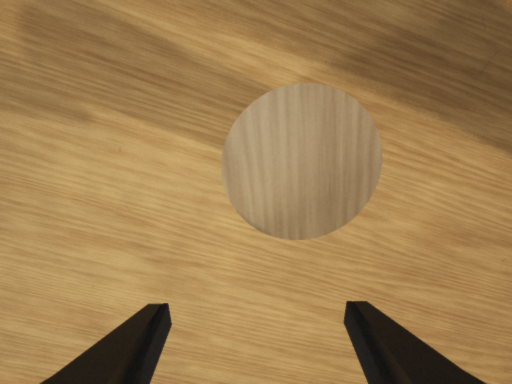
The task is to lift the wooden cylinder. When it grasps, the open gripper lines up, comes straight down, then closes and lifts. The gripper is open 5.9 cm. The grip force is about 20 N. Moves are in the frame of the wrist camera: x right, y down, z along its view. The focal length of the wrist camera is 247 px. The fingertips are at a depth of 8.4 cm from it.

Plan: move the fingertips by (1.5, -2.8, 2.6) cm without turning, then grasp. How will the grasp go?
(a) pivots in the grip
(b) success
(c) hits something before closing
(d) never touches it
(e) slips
e
